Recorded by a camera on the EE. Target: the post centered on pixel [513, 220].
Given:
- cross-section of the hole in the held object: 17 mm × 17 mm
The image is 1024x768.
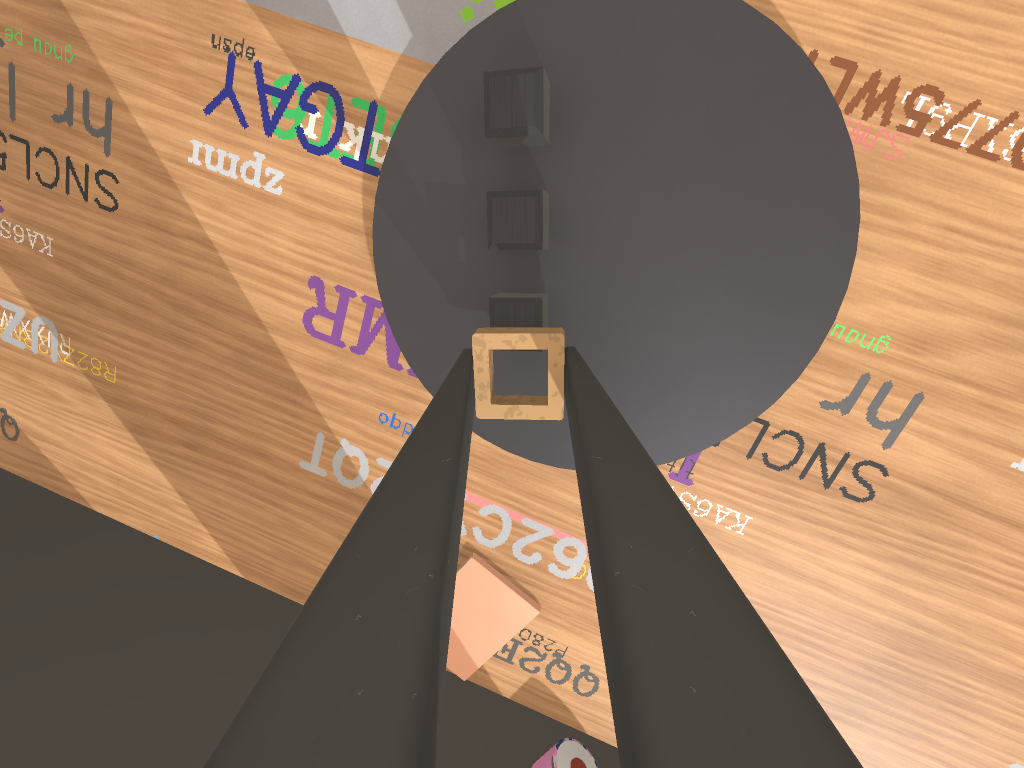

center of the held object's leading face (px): (520, 369)
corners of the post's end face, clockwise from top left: (491, 197), (534, 196), (534, 242), (492, 243)
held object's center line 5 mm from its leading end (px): (519, 374)
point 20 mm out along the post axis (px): (497, 216)

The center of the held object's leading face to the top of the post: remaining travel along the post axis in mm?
Unclear from nearly end-on: probably 0 to 12 mm. A side view would help.
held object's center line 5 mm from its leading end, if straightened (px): (517, 373)
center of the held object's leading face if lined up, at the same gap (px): (512, 220)
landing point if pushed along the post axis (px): (522, 368)

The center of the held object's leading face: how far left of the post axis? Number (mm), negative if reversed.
-2.8

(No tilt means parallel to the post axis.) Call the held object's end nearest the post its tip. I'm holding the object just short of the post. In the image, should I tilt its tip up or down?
Down

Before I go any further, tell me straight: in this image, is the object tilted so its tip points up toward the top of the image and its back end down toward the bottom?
Yes

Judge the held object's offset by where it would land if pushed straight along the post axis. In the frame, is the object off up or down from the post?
down
